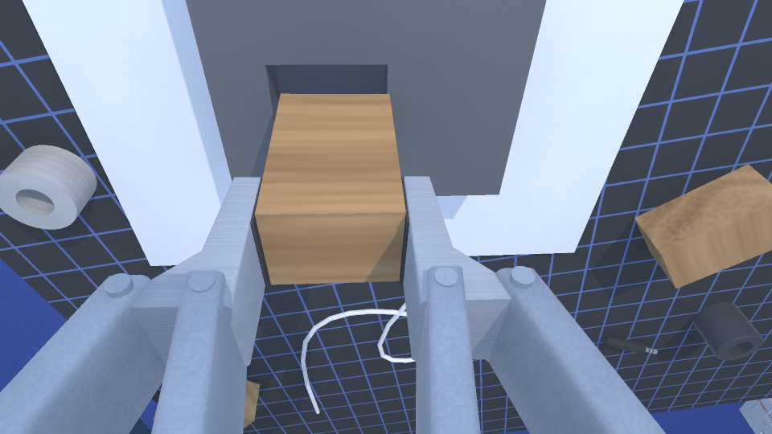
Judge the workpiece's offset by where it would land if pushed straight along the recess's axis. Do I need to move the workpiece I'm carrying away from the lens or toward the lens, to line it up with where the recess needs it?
I need to move it toward the lens.

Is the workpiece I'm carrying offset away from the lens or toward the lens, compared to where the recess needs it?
It's offset away from the lens.

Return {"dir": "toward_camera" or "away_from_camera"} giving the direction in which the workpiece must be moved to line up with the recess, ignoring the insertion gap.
{"dir": "toward_camera"}

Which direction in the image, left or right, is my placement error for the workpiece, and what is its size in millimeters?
Right, 3 mm

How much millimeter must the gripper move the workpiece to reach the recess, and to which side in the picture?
3 mm to the left

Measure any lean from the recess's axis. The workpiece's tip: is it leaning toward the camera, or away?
toward
